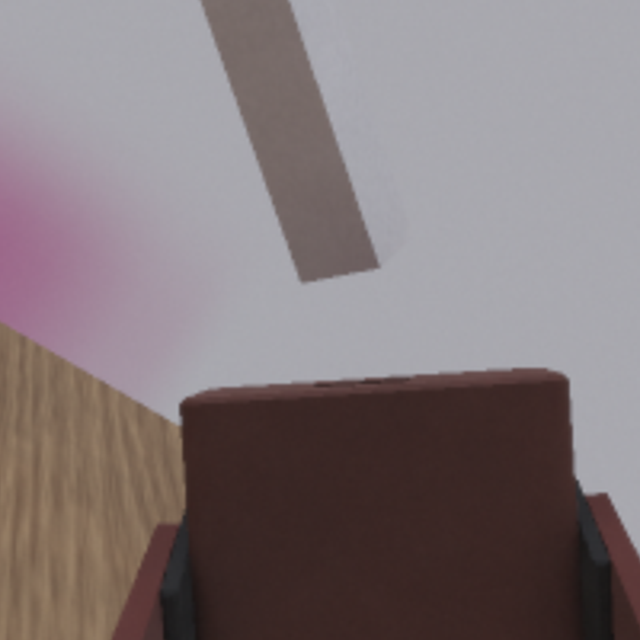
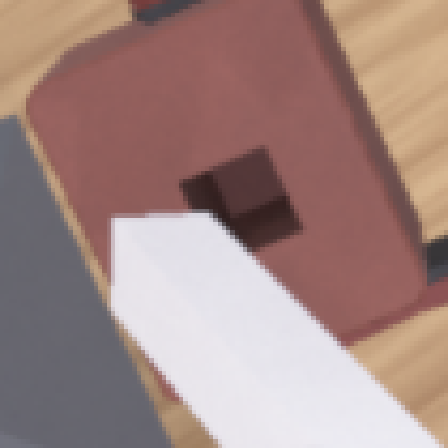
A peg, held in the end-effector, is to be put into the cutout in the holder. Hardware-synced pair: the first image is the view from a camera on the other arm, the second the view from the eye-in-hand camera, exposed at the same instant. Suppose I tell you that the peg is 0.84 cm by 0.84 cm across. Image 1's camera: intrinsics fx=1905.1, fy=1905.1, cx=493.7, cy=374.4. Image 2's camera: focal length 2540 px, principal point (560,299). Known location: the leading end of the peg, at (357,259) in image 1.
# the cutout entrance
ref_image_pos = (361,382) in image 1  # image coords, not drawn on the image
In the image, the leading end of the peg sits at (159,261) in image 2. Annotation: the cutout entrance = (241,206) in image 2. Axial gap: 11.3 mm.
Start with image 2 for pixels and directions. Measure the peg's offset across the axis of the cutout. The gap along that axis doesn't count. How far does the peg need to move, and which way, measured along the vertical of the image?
3 mm toward the top
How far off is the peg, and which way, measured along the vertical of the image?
3 mm toward the bottom
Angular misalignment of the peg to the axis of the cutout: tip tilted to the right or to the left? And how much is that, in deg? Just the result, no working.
21° left
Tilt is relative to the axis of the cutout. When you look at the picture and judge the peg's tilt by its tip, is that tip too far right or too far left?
The tip is too far left.
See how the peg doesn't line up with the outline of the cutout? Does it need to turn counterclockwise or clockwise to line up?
counterclockwise
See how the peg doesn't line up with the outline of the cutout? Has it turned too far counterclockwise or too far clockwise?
clockwise
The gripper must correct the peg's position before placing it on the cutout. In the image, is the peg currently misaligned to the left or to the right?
To the left
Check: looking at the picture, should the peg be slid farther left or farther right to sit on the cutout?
Farther right
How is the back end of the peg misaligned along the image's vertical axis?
Tilted down
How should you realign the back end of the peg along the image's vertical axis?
Tilt it up
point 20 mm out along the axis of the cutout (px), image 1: (347,161)
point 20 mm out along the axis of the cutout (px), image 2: (228,252)
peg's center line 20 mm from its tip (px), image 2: (228,338)
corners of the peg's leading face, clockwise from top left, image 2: (113,218), (207,213), (203,303), (111,309)
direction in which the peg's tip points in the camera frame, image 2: [-0.42, -0.33, 0.85]
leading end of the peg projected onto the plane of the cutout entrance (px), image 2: (169,234)
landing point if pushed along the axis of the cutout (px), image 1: (365,380)
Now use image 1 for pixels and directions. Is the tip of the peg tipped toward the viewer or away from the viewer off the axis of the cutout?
away
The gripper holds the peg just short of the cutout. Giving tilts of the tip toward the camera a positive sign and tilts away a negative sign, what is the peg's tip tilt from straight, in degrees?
-16°
